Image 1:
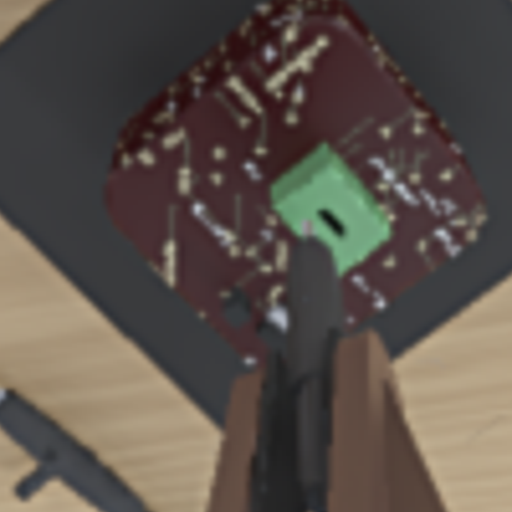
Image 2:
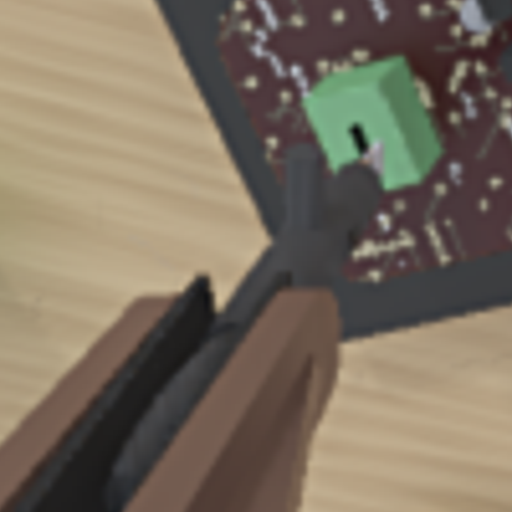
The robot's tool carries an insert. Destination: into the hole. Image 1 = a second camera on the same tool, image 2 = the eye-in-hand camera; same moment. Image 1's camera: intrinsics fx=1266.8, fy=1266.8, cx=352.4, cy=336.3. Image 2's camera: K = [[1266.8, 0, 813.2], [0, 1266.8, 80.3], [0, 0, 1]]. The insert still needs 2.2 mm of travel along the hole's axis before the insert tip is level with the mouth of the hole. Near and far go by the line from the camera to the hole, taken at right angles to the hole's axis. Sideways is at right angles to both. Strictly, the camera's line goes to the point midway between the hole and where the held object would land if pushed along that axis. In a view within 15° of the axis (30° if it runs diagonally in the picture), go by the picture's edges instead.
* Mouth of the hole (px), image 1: [333, 222]
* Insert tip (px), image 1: [311, 233]
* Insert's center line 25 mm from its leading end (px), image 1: [315, 320]
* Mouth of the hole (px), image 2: [361, 142]
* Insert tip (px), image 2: [380, 156]
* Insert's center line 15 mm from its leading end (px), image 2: [337, 213]
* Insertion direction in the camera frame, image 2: [0.04, -0.37, 0.93]
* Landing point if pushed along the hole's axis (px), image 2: [386, 148]
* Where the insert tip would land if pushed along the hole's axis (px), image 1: [310, 227]
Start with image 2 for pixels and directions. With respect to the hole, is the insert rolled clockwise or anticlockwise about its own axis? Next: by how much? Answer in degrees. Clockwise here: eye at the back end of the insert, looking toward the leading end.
Can't tell exactly from this view: probably between 44° clockwise and 8° clockwise. I'd look again from closer, or from another side.
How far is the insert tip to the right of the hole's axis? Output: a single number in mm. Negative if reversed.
2.7
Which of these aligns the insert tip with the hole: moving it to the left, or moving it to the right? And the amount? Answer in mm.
2.7 mm left
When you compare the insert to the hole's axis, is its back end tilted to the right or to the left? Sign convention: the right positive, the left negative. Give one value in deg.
2
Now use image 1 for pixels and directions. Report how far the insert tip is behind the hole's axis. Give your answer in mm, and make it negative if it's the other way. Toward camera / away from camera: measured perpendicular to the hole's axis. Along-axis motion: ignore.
0.1
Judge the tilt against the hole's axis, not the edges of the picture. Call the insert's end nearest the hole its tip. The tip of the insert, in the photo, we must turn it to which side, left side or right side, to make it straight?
left
